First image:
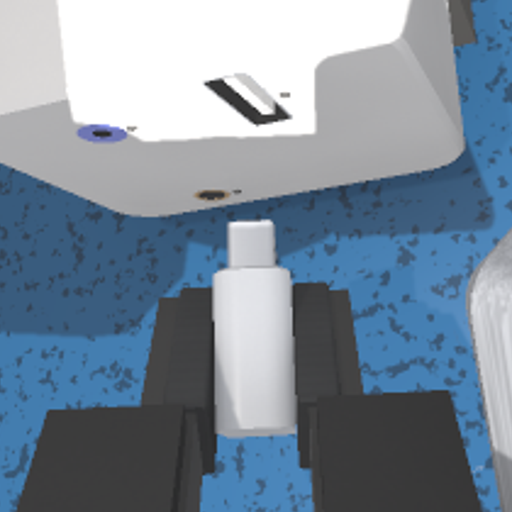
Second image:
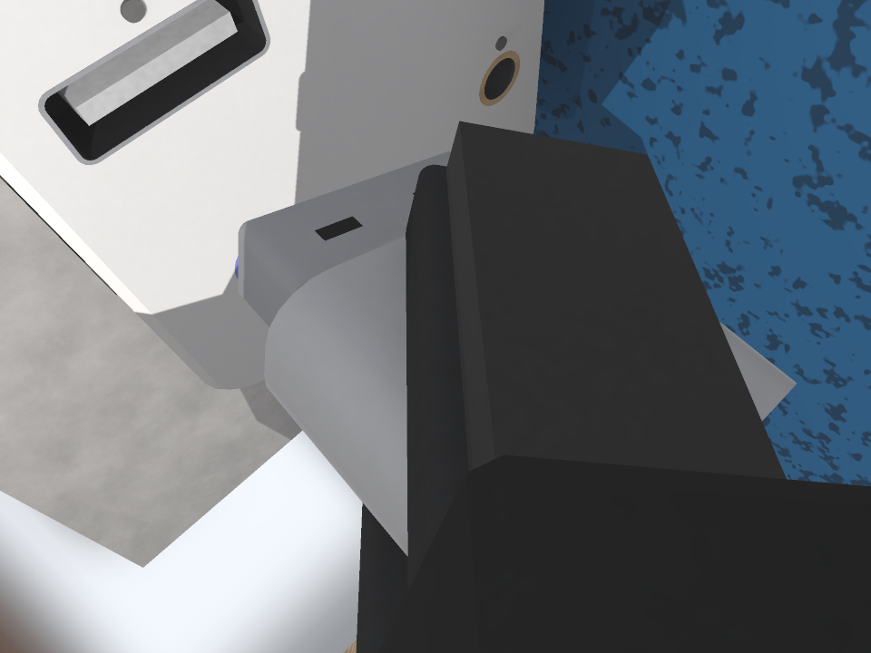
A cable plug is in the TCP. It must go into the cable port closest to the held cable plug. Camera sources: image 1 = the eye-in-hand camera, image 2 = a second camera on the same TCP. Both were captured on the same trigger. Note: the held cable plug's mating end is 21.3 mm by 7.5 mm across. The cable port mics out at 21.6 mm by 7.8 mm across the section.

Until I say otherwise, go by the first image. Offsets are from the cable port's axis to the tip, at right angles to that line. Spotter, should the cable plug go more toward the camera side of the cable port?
Yes

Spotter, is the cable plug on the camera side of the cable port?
No

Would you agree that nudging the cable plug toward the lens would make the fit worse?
No
